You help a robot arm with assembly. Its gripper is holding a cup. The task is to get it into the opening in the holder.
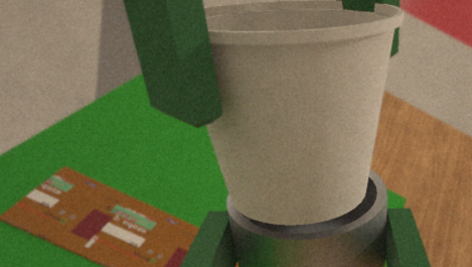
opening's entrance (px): (307, 192)
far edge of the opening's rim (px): (304, 161)
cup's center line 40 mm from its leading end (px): (287, 24)
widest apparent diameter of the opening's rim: 140 px
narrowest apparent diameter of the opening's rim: 72 px
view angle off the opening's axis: 60°
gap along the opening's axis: 2.0 mm
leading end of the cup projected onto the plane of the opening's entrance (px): (299, 196)

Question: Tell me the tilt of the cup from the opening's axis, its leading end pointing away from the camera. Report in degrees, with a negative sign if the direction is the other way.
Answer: -3

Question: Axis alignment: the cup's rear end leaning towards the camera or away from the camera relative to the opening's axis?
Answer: away

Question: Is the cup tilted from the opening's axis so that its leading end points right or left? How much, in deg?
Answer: left, 1°

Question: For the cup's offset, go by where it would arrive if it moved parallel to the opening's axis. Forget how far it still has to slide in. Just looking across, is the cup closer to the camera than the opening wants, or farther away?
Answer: closer

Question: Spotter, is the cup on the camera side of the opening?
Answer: Yes
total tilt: 3°
